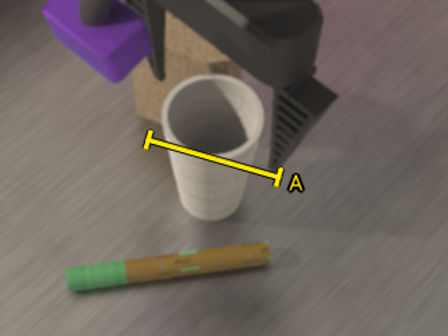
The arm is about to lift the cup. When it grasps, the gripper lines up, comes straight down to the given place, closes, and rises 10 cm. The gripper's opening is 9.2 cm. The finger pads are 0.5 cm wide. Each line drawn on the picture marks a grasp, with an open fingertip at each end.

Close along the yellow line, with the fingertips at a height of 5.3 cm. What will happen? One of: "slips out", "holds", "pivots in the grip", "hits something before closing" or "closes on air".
holds
